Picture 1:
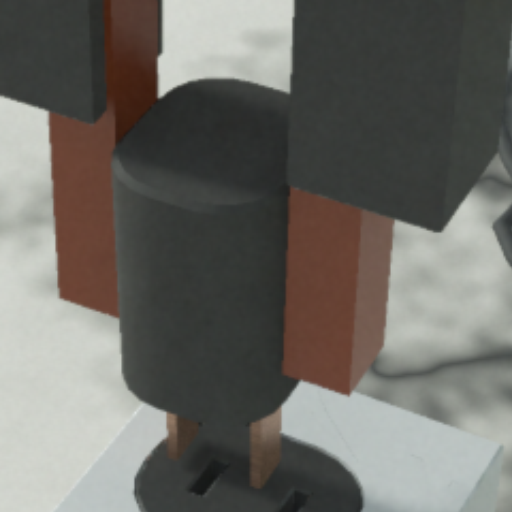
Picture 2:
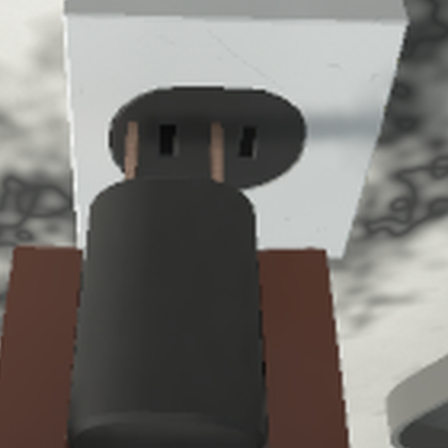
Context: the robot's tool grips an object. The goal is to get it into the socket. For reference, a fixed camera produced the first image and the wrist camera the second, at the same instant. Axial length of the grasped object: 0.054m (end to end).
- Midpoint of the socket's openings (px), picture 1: (249, 491)
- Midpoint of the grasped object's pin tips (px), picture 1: (224, 460)
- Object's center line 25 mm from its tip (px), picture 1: (223, 321)
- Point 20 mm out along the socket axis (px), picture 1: (251, 382)
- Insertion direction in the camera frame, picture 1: [-0.06, 0.72, 0.69]
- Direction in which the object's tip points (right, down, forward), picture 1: [-0.04, 0.72, 0.69]
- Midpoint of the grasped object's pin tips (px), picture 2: (174, 135)
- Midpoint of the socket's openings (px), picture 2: (207, 142)
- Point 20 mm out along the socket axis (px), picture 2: (210, 245)
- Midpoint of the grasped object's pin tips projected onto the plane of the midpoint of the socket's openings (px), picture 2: (174, 130)
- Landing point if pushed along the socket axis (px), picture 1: (224, 466)

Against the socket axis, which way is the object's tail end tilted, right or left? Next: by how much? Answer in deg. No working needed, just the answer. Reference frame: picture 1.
Left, 1°

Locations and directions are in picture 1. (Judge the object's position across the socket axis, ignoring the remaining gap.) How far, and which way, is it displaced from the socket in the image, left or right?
3.5 mm left

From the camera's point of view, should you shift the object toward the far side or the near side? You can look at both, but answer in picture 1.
The near side

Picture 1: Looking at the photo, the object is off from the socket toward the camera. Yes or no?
No

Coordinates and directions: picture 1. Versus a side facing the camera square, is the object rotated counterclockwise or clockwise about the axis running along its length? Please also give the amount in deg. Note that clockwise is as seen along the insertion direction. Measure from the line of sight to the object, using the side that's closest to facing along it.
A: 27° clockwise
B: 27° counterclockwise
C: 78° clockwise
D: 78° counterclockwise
A
